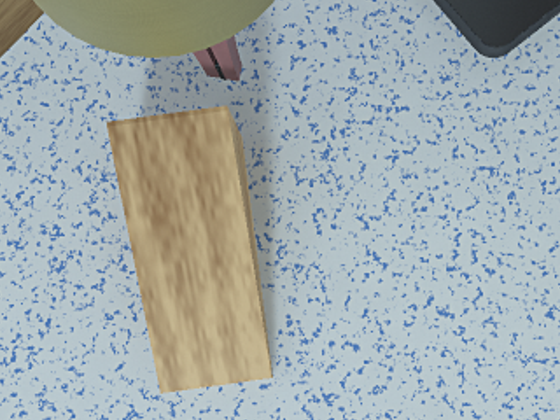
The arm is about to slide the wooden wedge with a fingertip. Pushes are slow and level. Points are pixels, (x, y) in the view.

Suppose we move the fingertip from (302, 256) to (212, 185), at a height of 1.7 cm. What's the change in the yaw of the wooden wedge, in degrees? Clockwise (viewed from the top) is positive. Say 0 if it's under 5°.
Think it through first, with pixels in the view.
In the view, it goes mostly left.
The center of mass is at (192, 222).
The push's line passes above the center of mass.
Pushing left, above the center of mass, turns it counterclockwise.
Answer: -16
